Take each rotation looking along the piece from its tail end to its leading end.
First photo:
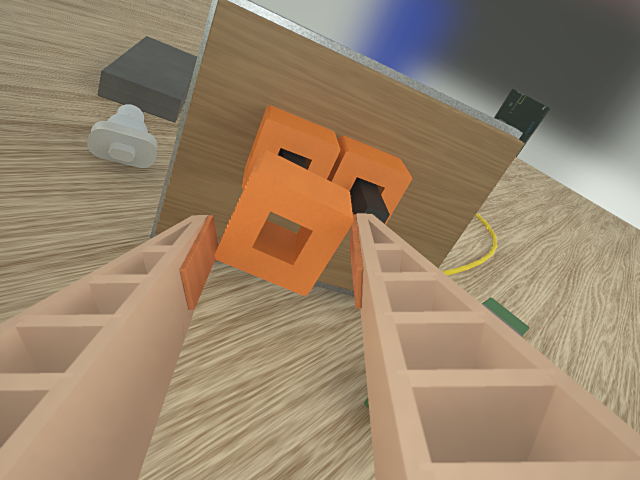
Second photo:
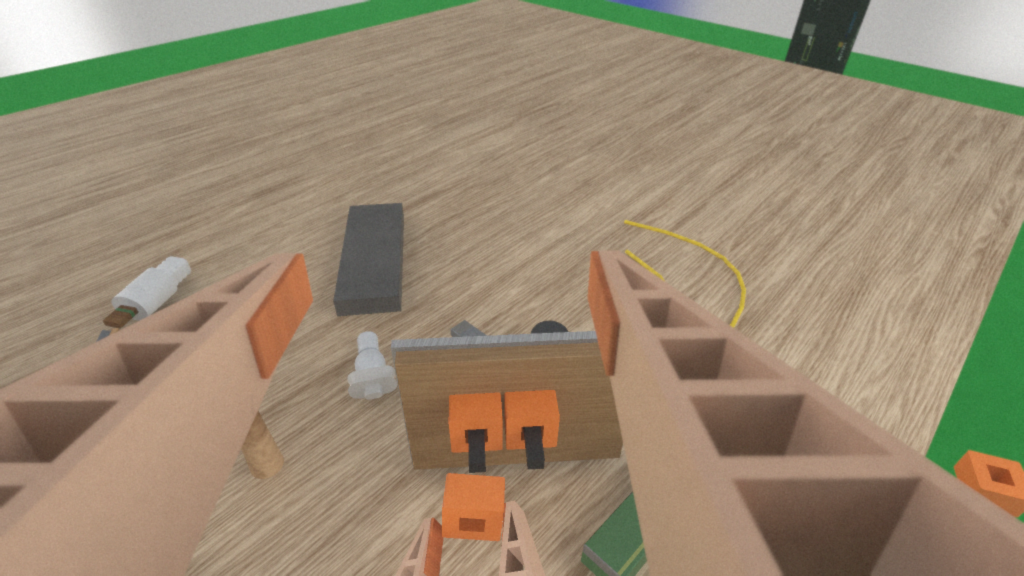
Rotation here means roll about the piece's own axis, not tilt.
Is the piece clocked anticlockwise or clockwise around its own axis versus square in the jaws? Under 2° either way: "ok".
Clockwise
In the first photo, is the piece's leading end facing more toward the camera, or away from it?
Away
